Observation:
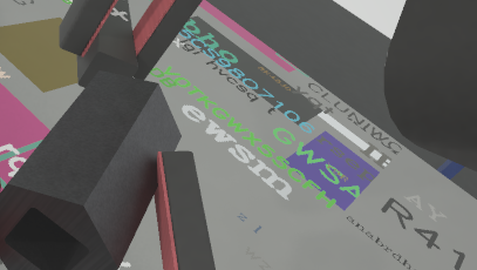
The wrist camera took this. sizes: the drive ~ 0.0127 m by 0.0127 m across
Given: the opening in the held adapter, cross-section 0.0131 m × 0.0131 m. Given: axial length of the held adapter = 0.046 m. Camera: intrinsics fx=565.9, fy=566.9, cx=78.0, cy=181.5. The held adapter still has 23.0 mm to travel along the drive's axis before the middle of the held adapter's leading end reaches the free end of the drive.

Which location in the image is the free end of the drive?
(107, 76)

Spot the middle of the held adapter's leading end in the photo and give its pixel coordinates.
(124, 121)

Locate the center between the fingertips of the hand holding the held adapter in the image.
(77, 168)

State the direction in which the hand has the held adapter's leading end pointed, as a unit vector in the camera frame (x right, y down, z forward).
[0.38, -0.57, 0.73]

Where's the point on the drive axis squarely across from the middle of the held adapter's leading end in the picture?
(113, 136)

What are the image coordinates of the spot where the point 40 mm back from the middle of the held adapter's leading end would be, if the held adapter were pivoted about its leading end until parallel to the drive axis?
(140, 263)

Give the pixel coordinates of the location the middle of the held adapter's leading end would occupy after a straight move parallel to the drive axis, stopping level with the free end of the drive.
(117, 61)

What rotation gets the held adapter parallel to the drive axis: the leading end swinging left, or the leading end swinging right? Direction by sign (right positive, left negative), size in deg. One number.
-22

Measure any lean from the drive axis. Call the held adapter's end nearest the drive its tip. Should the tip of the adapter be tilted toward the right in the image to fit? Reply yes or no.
no

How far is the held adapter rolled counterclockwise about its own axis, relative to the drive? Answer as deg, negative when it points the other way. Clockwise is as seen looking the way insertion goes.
-3

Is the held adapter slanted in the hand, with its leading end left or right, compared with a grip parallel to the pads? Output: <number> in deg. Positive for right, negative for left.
23

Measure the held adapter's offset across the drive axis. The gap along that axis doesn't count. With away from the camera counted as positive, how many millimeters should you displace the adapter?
4 mm

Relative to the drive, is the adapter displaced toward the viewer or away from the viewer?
Toward the viewer

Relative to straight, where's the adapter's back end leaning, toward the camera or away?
It's leaning toward the camera.

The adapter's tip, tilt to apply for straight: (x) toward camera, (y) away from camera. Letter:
x

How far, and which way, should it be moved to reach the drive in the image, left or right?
3 mm left
